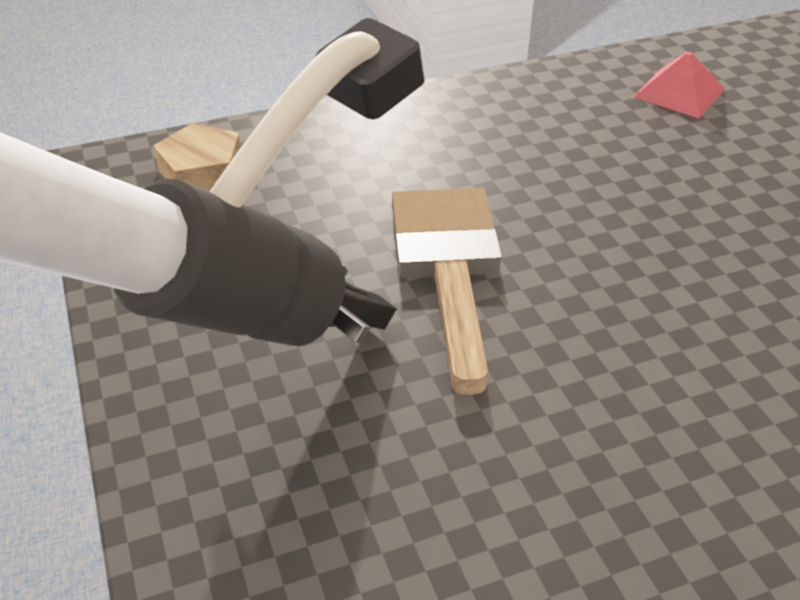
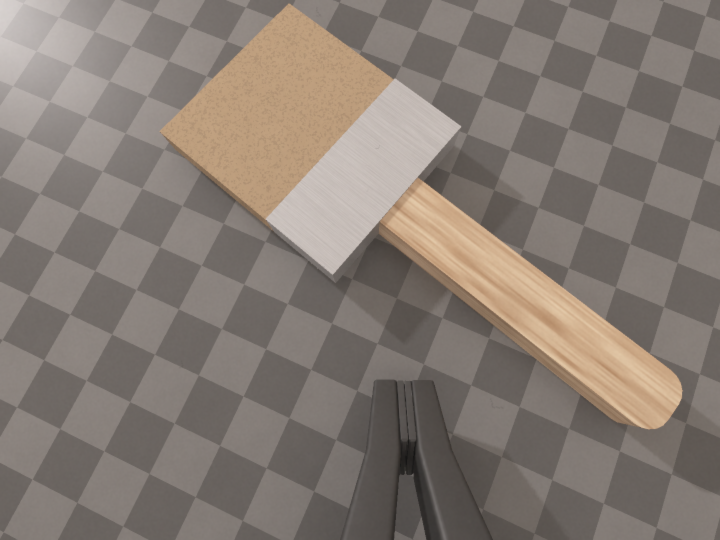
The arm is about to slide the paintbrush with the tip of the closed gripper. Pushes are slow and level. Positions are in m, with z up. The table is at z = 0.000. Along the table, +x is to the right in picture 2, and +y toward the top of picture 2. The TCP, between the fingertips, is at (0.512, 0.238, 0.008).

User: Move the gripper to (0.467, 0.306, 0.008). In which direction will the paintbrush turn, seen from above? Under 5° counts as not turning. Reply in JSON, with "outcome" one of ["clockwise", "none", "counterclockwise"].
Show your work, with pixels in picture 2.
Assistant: The push goes from (402, 397) to (251, 170).
In picture 2, it goes mostly up.
The center of mass is at (378, 191).
The push's line passes left of the center of mass.
Pushing up, left of the center of mass, turns it clockwise.
Answer: {"outcome": "clockwise"}

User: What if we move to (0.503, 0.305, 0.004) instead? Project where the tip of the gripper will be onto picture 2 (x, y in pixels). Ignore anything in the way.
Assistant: (369, 178)
